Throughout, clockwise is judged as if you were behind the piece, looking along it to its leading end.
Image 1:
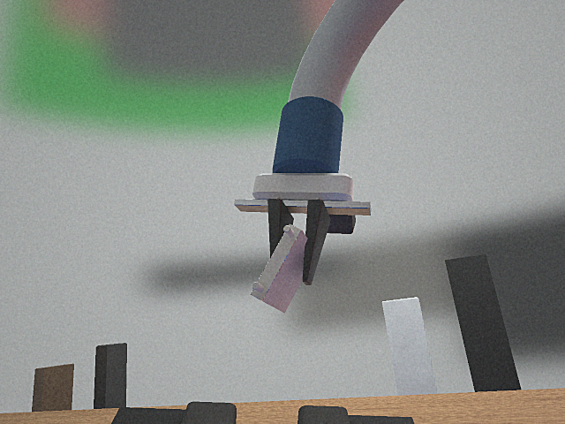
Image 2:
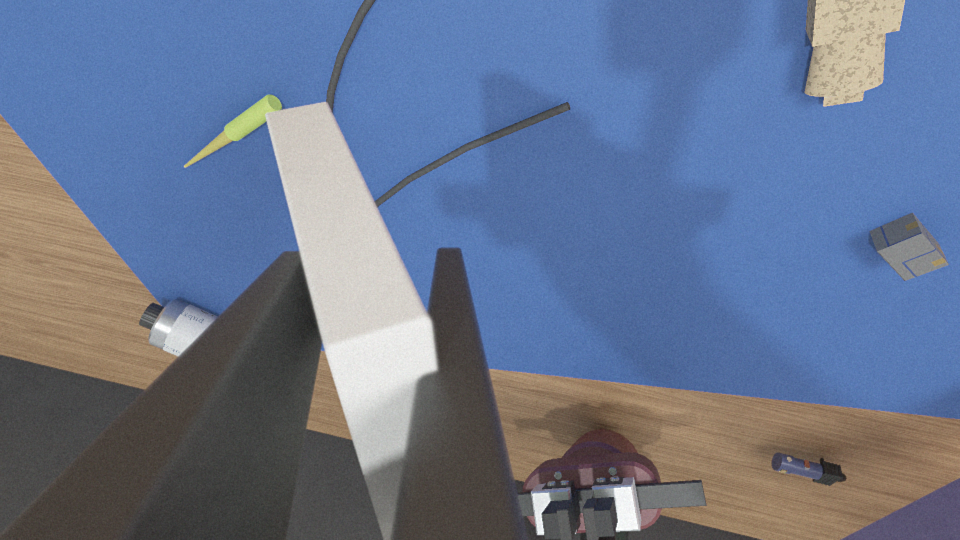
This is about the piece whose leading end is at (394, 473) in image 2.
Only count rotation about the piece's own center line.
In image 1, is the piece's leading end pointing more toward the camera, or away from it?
toward
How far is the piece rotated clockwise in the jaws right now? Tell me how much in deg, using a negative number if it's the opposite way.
-22
